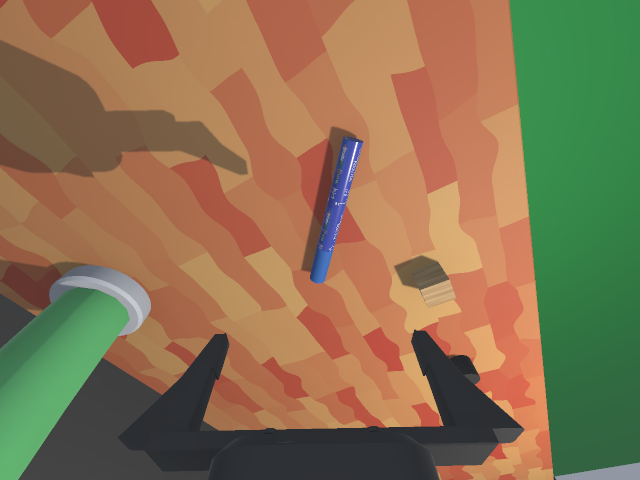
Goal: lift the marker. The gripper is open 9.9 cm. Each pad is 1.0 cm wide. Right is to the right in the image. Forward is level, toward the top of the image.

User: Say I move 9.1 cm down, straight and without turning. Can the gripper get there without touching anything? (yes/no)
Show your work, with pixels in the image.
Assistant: Path of the gripper's tip: (320, 337) to (318, 244)
Height above the table: 12.6 cm to 3.5 cm
Nothing is in the way.
Answer: yes

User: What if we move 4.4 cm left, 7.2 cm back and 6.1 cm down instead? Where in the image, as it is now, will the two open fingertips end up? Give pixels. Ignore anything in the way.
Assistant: (213, 333) and (325, 331)

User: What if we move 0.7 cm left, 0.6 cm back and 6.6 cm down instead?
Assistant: (245, 269) and (375, 267)

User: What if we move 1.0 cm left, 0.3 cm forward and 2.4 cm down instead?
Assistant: (222, 301) and (385, 299)

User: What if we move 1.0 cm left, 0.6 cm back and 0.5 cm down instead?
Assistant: (215, 337) and (390, 334)
